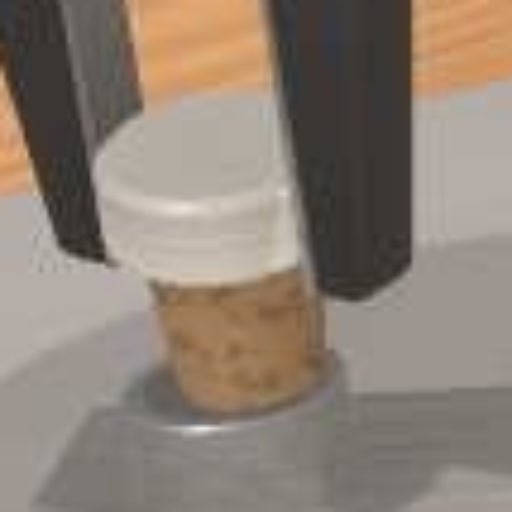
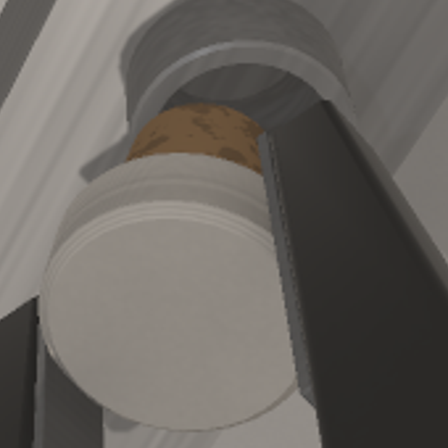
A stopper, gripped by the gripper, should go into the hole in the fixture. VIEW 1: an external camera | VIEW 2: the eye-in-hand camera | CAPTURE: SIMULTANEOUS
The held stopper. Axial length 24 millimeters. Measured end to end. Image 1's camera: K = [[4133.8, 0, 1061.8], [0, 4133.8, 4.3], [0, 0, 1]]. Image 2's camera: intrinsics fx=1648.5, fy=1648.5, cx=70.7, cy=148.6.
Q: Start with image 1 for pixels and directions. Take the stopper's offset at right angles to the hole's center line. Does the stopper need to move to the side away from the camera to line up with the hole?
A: Yes

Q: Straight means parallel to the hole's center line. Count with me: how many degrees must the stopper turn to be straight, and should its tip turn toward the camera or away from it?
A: 9 degrees, toward the camera.

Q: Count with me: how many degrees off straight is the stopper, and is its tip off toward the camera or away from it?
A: 9 degrees, away from the camera.

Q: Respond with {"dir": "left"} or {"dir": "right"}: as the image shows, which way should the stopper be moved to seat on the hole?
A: {"dir": "left"}

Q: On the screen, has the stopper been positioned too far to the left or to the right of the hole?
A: It has been positioned too far to the right.
